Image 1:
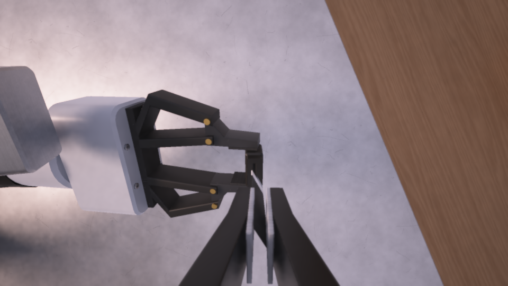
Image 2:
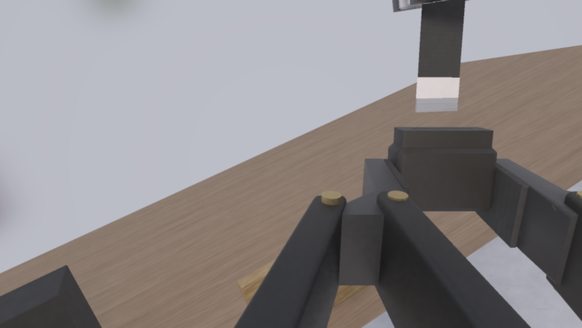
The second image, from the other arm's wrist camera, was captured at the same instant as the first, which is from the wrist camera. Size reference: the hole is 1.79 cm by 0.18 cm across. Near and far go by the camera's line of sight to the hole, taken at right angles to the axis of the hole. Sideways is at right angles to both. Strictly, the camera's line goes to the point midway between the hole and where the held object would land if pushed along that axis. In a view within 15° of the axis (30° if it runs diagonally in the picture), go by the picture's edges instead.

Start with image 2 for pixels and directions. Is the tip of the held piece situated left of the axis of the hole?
Yes
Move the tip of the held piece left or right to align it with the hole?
Right
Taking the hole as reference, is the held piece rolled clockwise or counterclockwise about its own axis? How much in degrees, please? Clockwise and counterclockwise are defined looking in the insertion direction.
26° counterclockwise
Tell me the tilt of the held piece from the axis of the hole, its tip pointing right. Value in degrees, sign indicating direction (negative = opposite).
0
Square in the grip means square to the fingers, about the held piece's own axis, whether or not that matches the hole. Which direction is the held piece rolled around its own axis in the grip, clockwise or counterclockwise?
Counterclockwise
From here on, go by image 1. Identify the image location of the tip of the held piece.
(256, 176)
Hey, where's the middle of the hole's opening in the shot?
(254, 174)
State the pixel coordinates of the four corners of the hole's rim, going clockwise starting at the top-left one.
(253, 163), (255, 163), (255, 185), (253, 185)
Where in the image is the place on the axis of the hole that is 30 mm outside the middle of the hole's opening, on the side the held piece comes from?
(255, 200)
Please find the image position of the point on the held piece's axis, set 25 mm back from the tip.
(258, 198)
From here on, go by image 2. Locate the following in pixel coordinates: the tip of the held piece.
(436, 111)
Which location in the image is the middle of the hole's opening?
(442, 128)
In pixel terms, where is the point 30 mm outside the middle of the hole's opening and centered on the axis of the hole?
(449, 23)
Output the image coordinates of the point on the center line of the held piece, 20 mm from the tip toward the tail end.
(441, 42)
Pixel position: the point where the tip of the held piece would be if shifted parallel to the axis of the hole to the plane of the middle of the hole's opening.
(435, 128)
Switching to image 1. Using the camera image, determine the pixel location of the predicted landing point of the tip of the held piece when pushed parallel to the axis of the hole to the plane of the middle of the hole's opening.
(256, 173)
